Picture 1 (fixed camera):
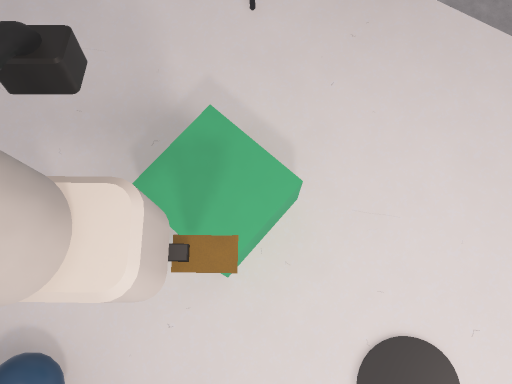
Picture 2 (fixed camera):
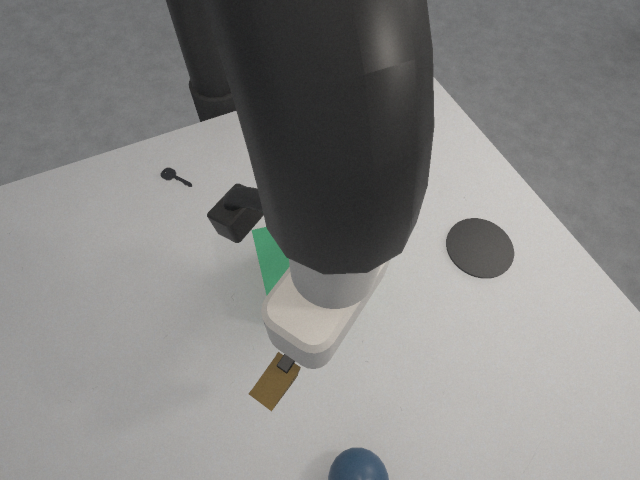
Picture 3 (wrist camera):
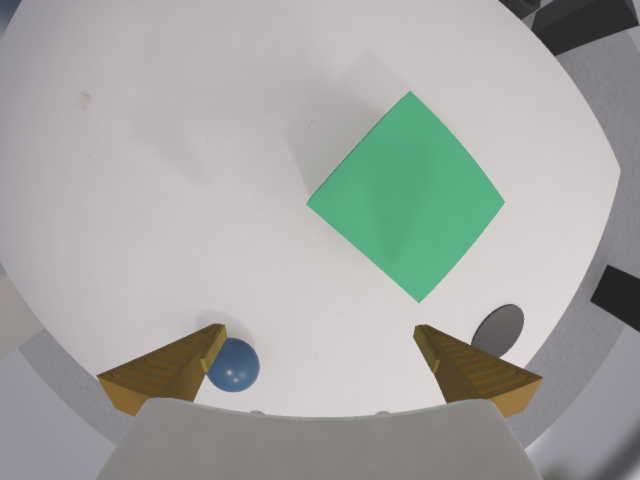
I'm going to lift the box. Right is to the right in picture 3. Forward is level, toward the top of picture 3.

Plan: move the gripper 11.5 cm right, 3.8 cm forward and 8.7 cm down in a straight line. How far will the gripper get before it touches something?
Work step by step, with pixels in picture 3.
Path of the gripper's tip: (320, 335) to (448, 234)
Height above the table: 10.8 cm to 2.1 cm
After 10.7 cm, a finger hits the box at (363, 254).
Answer: About 10.7 cm
